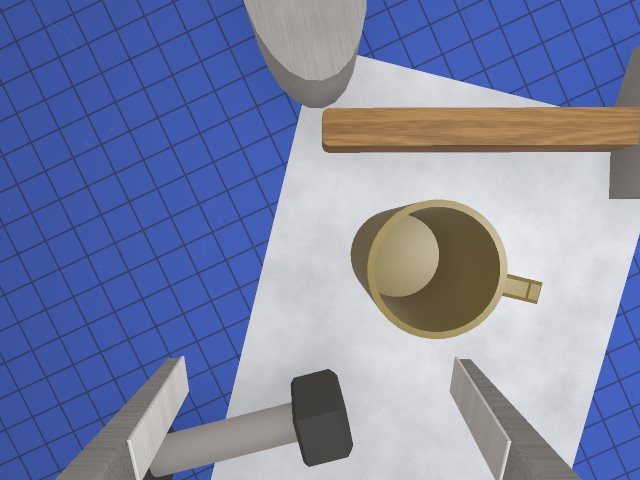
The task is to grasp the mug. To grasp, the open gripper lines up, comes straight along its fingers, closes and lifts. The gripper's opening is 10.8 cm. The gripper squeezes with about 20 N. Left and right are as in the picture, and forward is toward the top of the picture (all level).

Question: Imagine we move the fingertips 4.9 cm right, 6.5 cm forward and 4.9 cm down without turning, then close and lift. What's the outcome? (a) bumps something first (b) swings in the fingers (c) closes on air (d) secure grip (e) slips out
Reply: d
